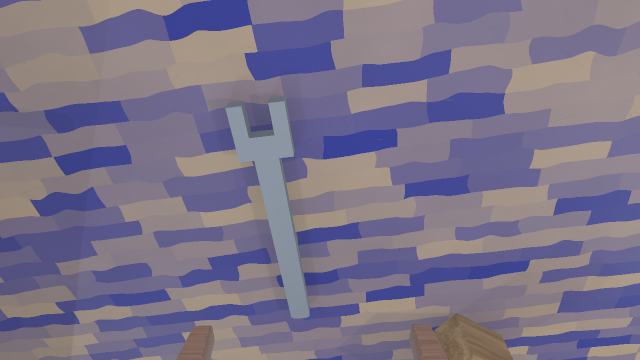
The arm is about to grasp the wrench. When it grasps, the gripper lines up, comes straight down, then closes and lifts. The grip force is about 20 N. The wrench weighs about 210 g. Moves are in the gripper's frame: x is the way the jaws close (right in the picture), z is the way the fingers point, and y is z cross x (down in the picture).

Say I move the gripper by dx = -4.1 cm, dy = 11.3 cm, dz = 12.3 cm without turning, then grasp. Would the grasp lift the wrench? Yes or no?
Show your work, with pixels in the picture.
Open fingertips: (216, 287) and (301, 286)
Their height above the table: 0.3 cm
Way in: a finger hits the wrench at (300, 295).
Answer: No

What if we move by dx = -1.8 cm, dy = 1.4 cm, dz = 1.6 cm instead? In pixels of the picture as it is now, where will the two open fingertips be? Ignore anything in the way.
(179, 320) and (348, 319)

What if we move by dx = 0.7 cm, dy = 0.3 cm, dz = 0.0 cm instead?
(236, 337) and (430, 335)

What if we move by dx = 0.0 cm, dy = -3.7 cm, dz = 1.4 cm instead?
(206, 217) and (417, 217)

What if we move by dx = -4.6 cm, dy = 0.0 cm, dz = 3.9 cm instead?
(124, 251) and (281, 251)
